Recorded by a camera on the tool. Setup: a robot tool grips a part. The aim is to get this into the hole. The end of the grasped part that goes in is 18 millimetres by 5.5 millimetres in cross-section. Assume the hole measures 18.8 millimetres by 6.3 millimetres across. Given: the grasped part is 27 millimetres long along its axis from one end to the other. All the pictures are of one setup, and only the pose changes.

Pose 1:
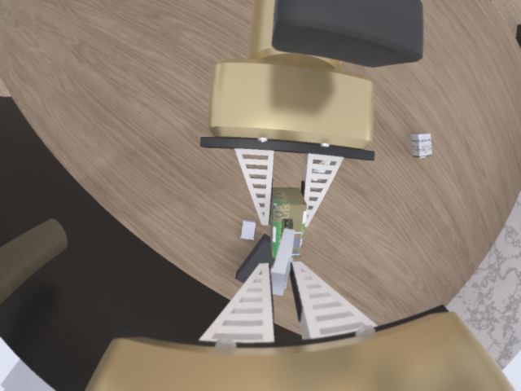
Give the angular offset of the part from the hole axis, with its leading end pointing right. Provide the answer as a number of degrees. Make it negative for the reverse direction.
18.9
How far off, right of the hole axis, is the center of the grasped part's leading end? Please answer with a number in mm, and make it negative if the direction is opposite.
0.1
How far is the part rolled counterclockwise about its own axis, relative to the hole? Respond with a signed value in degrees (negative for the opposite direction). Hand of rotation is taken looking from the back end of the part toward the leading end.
-0.3
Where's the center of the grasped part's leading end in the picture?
(288, 240)
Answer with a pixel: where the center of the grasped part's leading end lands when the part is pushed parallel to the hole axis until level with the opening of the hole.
(286, 233)
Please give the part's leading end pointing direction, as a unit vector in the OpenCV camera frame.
[0.26, -0.58, 0.77]
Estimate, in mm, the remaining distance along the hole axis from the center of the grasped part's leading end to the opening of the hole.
7.1 mm

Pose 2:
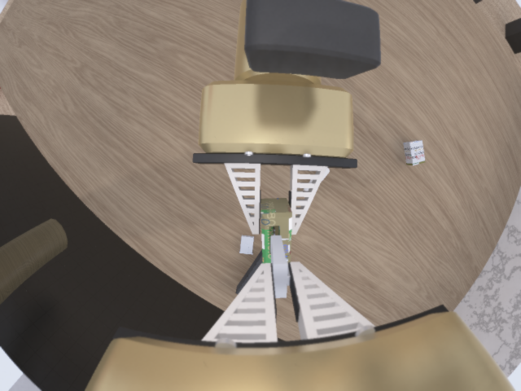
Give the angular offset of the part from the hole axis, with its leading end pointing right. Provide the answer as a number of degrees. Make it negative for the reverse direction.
0.0
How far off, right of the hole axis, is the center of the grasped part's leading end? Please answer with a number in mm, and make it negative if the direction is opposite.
0.0
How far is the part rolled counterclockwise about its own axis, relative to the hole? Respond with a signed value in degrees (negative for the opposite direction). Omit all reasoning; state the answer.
0.0
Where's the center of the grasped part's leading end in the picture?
(275, 249)
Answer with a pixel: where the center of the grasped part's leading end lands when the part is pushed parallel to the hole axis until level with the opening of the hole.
(274, 240)
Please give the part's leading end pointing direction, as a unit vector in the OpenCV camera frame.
[-0.01, -0.30, 0.96]
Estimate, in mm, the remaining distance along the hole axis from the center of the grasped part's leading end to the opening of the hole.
10.6 mm

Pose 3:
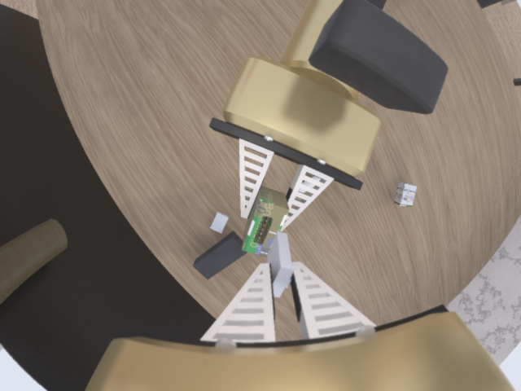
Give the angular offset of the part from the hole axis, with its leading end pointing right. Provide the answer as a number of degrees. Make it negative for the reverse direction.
0.9
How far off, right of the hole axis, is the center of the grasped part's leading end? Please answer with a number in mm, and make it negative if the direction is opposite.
7.1
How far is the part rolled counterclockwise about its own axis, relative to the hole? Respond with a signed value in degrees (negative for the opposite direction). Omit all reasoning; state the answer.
3.6
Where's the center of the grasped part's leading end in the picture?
(276, 245)
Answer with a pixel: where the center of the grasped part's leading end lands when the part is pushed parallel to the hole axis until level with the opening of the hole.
(275, 233)
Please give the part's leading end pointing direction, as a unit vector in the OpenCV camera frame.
[0.00, -0.43, 0.90]
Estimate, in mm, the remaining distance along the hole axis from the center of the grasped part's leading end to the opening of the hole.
12.1 mm

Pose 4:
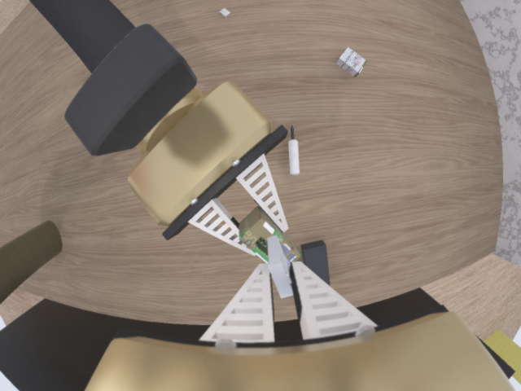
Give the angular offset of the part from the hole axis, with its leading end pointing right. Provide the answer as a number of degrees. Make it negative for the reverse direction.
5.7
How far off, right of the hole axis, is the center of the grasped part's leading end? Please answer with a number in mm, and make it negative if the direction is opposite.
4.2
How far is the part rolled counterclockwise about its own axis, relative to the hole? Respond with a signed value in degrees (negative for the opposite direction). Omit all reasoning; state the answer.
-24.9
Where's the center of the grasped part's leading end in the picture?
(276, 249)
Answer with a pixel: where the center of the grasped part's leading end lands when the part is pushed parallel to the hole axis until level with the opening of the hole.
(275, 245)
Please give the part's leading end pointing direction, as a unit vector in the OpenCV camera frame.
[-0.01, -0.30, 0.96]
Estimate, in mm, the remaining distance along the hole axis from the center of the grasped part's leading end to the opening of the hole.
5.9 mm

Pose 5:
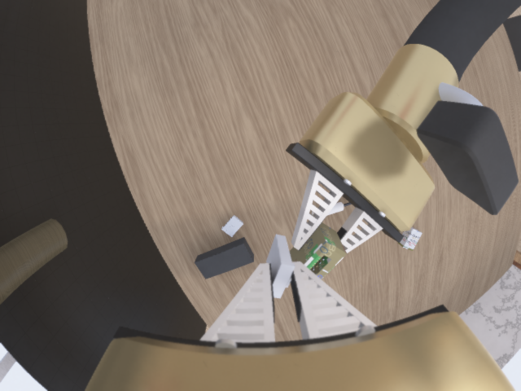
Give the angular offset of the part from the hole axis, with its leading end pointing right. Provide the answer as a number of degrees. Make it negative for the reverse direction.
-4.0
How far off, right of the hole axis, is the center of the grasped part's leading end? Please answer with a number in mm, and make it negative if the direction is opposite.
-21.3
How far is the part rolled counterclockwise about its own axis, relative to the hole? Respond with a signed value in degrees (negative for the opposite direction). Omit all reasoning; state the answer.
17.4
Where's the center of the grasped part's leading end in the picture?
(275, 249)
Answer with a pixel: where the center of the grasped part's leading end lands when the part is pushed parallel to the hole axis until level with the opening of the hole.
(275, 247)
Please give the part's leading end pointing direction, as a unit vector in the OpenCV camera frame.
[-0.03, -0.32, 0.95]
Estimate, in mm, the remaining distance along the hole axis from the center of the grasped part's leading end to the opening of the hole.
1.4 mm

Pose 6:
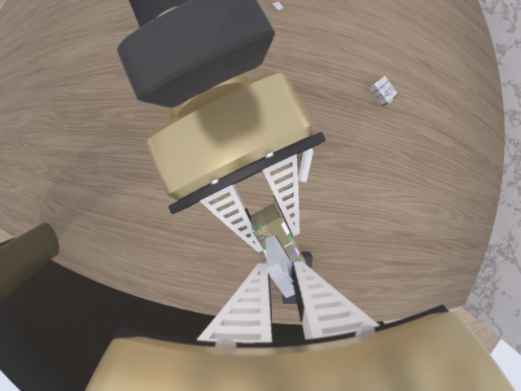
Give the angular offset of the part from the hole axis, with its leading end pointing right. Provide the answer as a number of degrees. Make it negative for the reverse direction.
5.1
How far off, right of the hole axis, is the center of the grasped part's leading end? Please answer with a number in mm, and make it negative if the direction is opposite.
-0.5
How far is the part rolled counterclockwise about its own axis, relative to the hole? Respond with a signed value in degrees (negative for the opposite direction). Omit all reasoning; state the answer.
0.9
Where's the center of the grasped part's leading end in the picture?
(277, 249)
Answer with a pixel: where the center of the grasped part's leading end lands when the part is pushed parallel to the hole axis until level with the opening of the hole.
(276, 247)
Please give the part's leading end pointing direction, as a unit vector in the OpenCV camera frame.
[-0.01, -0.30, 0.96]
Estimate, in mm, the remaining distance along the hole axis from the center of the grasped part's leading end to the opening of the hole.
3.3 mm

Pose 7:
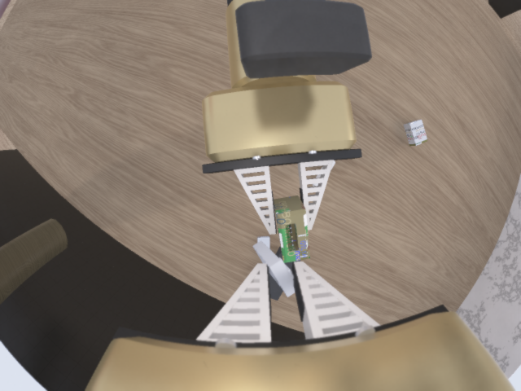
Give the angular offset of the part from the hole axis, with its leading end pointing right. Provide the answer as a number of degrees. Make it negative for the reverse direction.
-19.0
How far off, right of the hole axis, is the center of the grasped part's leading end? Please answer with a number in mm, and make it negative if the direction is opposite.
-17.2
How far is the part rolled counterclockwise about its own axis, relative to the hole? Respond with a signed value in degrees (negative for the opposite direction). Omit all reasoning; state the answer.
16.2
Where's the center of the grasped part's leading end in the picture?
(264, 255)
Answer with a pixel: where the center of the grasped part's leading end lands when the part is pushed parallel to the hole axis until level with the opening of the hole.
(263, 241)
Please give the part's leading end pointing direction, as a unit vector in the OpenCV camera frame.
[-0.32, -0.13, 0.94]
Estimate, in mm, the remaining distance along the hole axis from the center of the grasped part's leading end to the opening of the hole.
15.3 mm

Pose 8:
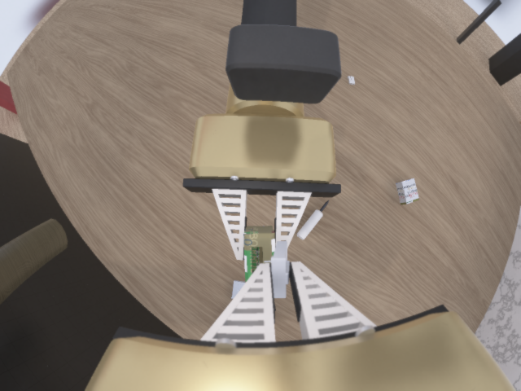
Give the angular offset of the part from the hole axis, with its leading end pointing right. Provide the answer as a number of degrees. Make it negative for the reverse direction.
9.3
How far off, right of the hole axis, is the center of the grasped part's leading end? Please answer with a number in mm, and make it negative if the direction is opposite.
14.1
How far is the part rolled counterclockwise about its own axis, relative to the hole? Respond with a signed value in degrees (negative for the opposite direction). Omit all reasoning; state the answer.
0.8
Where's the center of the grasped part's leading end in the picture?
(282, 256)
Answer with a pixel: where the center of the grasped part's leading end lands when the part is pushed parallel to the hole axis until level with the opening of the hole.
(281, 254)
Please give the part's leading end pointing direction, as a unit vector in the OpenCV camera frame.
[0.14, -0.09, 0.99]
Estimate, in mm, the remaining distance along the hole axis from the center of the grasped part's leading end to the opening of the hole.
4.2 mm
